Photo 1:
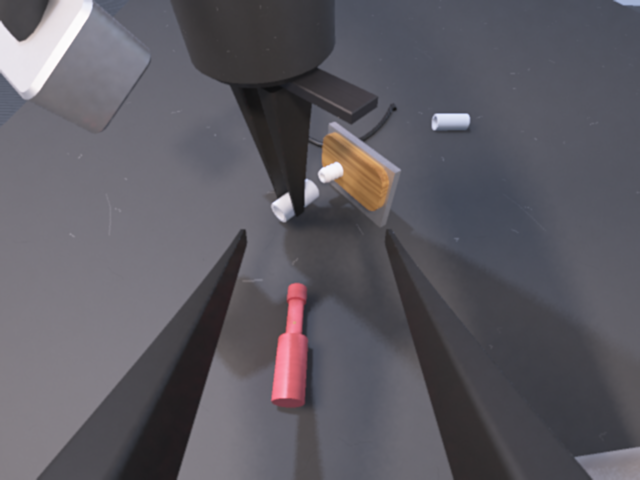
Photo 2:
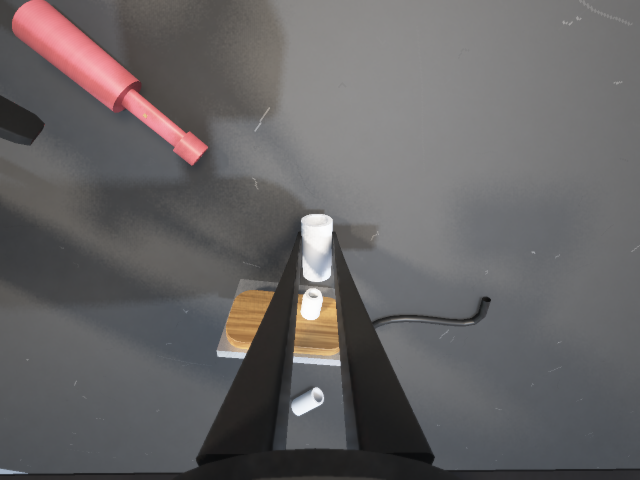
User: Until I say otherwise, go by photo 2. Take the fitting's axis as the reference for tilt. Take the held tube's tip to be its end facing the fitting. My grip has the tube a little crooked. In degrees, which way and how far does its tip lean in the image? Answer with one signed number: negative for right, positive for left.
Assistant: -9°
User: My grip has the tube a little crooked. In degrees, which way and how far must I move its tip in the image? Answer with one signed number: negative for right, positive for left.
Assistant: 9°
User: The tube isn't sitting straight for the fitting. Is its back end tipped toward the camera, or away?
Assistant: Away
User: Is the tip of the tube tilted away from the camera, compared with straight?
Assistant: No
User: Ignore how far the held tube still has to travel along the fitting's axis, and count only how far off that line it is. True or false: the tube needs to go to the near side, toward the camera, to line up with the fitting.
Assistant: True
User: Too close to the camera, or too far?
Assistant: Too far.
